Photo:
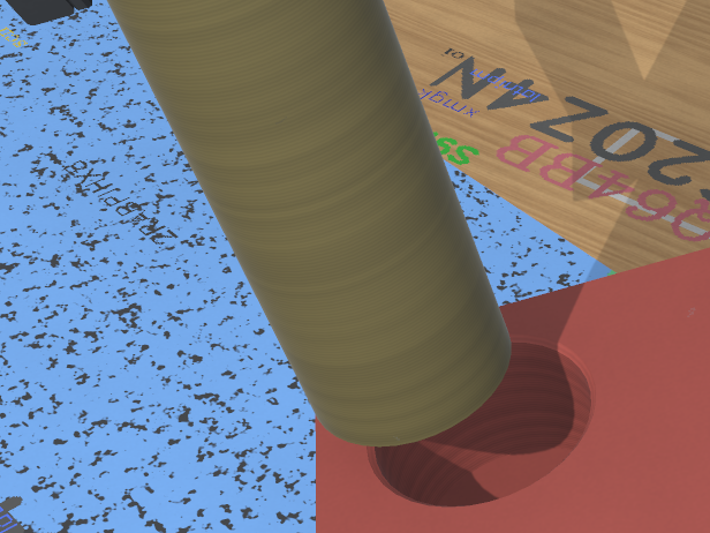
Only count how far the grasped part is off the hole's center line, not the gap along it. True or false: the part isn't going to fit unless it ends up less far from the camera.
True

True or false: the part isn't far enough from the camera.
False

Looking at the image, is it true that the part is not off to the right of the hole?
Yes

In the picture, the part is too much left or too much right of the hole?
Too much left

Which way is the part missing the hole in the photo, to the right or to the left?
It's missing it to the left.
